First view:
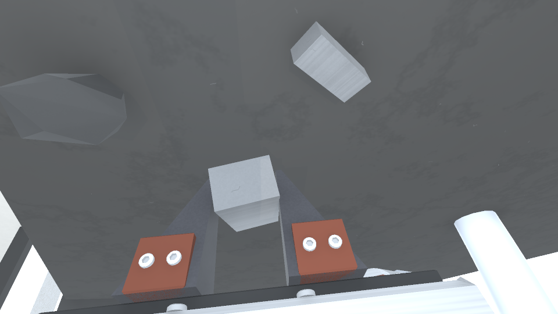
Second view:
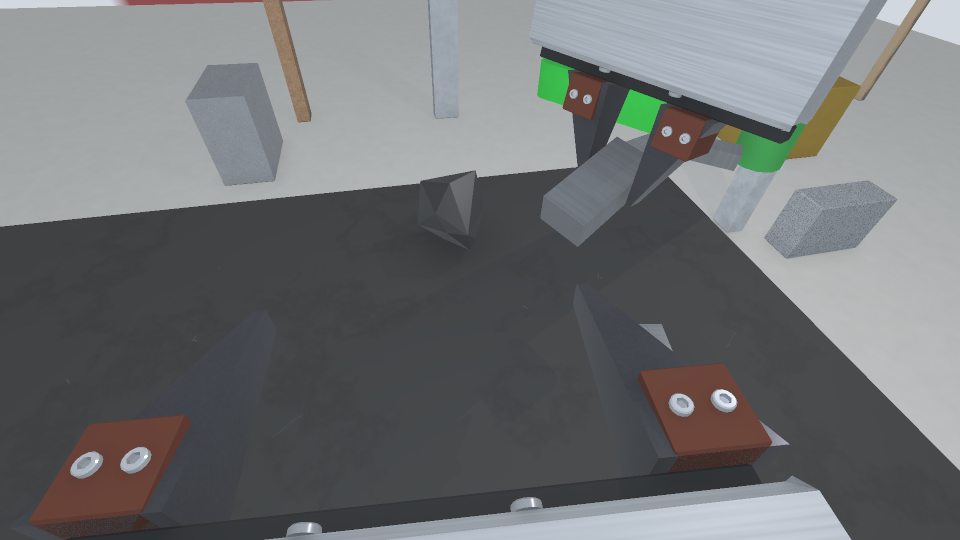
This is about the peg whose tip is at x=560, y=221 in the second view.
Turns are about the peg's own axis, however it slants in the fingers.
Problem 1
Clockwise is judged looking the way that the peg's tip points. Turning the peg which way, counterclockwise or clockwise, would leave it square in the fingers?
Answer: Clockwise
